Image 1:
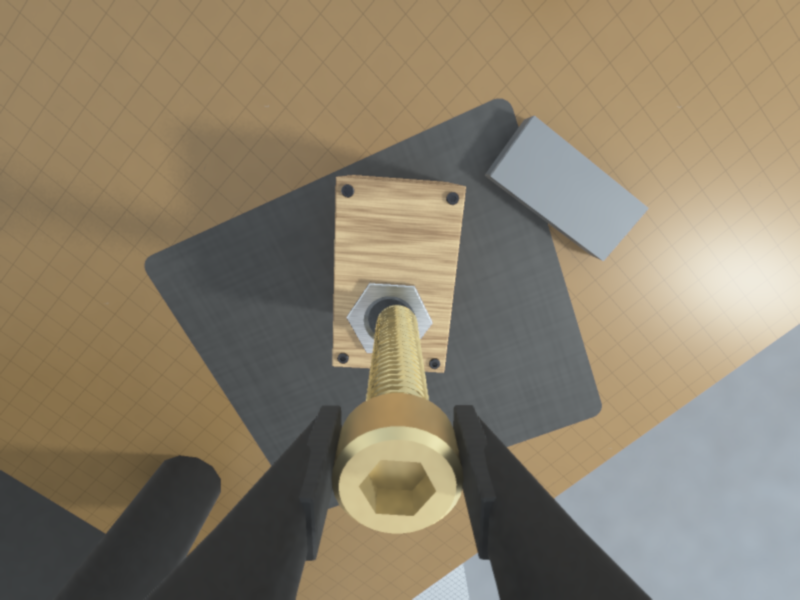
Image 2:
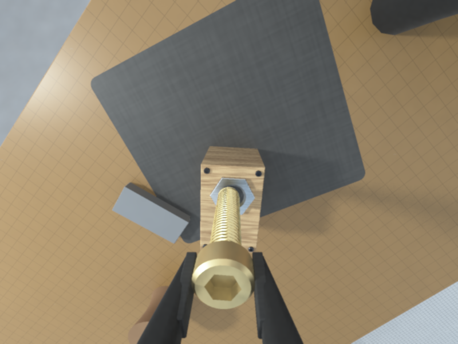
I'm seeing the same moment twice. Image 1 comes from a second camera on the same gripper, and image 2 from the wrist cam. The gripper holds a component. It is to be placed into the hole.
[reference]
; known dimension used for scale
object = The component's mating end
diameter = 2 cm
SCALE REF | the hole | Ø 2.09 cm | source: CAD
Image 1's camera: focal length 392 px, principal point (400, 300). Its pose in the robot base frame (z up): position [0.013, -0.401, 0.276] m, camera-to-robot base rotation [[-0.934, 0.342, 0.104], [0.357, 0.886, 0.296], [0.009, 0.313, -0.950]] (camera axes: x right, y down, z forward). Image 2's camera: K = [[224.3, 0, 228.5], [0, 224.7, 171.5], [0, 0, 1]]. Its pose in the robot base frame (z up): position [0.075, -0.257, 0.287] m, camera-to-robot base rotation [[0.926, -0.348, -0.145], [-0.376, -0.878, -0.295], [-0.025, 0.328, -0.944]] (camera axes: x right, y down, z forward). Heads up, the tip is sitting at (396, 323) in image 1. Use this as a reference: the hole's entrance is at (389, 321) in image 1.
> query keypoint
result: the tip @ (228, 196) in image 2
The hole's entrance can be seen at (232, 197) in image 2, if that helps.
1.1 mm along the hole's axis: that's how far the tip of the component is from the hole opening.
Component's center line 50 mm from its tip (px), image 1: (397, 376)
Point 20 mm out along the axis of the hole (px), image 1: (388, 338)
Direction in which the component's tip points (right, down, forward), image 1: [-0.01, -0.31, 0.95]
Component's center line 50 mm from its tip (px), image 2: (226, 227)
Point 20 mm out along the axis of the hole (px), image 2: (232, 207)
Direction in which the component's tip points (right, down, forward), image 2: [0.03, -0.33, 0.94]
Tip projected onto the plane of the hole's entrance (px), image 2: (228, 196)
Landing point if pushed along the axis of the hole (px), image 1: (396, 323)
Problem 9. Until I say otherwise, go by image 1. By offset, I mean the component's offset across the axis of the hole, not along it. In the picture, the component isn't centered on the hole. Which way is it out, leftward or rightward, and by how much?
Rightward, 3.5 mm
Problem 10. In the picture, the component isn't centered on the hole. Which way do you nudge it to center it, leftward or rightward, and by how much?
Leftward, 3.5 mm
